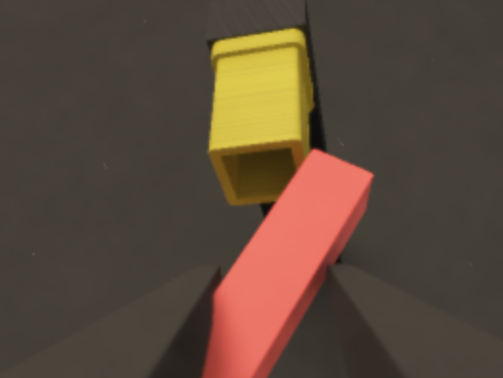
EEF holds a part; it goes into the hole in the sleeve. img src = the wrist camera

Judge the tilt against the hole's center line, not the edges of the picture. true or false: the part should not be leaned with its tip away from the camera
false

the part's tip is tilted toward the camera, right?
yes

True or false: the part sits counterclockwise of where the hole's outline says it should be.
False.

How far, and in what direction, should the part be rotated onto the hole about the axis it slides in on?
10 degrees counterclockwise

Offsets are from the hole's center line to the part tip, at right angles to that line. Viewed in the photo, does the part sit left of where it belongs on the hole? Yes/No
No

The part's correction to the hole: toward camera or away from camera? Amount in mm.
Away from camera, 2.6 mm.

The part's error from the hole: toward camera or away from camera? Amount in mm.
Toward camera, 2.6 mm.

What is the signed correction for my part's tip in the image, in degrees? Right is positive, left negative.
-30°

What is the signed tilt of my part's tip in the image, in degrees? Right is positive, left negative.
30°

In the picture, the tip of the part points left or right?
right
